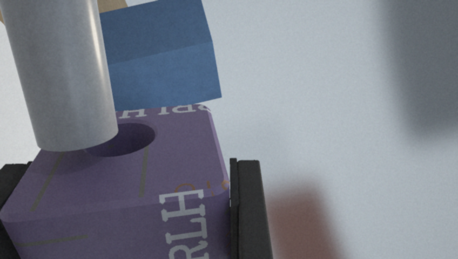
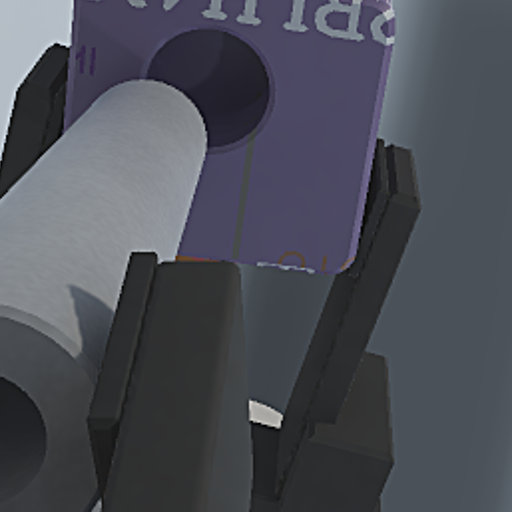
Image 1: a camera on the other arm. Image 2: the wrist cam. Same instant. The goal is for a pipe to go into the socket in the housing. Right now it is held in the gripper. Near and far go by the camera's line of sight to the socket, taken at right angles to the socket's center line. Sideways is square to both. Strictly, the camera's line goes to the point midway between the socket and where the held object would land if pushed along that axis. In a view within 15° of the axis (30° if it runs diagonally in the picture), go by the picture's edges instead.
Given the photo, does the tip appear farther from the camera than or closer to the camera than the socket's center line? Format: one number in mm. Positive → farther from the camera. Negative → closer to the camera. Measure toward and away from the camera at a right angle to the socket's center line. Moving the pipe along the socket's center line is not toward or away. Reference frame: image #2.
+9.4

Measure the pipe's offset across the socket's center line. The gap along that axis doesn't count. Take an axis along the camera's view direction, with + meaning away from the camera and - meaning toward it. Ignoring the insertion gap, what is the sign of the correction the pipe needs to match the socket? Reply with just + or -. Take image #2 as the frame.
-

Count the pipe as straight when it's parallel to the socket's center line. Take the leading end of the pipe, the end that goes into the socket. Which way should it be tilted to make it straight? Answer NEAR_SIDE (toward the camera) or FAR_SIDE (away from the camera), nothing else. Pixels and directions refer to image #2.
NEAR_SIDE

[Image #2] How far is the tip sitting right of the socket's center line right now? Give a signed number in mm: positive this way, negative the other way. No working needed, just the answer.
-5.9
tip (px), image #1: (79, 135)
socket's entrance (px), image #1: (120, 136)
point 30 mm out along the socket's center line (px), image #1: (96, 27)
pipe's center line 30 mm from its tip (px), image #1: (51, 8)
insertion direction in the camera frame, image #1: [0.03, 0.87, 0.49]
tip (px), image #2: (144, 140)
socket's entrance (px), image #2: (207, 90)
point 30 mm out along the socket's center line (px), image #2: (184, 155)
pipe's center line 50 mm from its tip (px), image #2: (94, 226)
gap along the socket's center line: 5.5 mm
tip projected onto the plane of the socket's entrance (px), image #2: (149, 129)
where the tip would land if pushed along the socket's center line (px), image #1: (84, 153)

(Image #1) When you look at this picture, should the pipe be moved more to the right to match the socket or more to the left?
right

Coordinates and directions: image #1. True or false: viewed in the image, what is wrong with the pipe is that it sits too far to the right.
False
